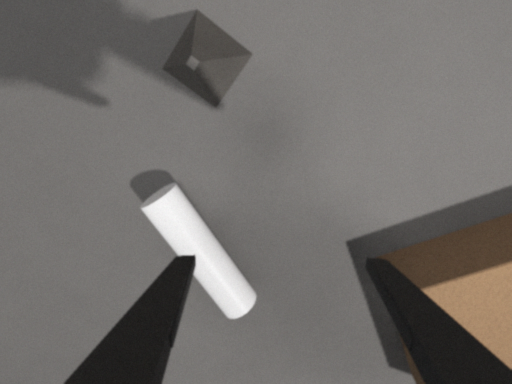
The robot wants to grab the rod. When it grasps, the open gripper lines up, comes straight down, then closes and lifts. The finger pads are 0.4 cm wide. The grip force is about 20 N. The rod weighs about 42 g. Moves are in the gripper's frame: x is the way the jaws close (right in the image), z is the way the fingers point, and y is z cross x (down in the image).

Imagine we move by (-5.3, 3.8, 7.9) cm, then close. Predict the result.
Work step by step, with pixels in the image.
Open fingertips: (132, 234) and (226, 236)
Their height above the table: 2.2 cm
Way in: clear.
The fingers overlap it by 0.3 cm from their tips.
They meet a corner or a slope.
That's too steep for friction to hold.
Answer: It slips out of the fingers as they lift.
